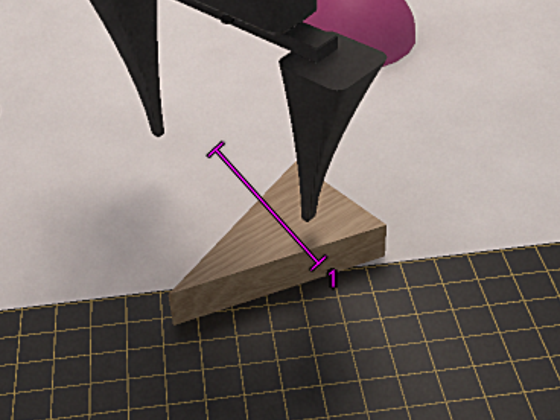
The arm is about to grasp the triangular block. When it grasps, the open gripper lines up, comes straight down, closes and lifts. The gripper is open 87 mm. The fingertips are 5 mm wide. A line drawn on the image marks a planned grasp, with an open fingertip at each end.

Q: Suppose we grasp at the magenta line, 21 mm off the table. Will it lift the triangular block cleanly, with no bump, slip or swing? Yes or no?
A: No
